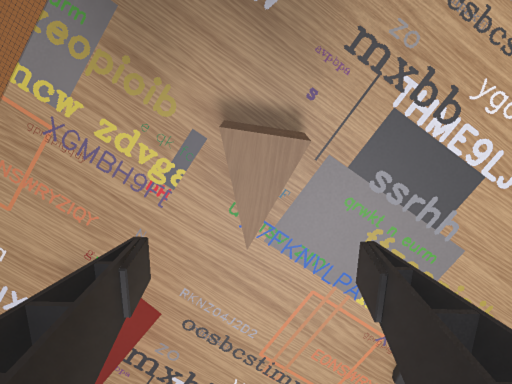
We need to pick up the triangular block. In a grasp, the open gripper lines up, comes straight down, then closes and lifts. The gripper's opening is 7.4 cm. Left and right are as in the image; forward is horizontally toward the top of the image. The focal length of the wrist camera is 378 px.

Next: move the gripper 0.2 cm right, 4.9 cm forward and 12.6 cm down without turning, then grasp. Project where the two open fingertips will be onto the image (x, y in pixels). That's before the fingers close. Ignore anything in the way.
[200, 97] and [316, 99]

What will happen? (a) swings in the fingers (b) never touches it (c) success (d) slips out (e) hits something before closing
b
